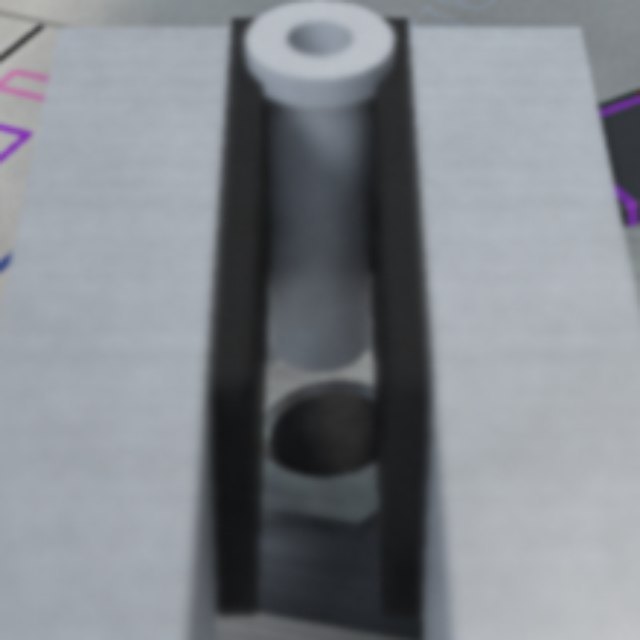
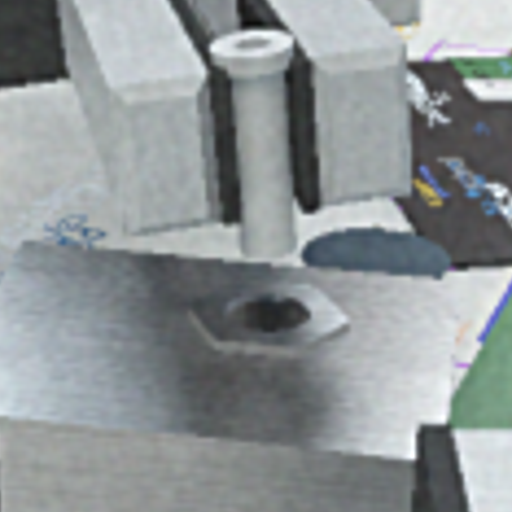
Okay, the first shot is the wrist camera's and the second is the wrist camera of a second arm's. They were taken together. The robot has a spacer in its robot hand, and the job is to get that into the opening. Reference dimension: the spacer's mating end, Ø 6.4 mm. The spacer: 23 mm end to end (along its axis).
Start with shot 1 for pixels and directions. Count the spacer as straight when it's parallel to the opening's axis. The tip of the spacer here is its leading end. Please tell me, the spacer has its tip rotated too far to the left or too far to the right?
Too far to the left.
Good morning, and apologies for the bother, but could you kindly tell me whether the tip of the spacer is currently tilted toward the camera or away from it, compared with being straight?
Away
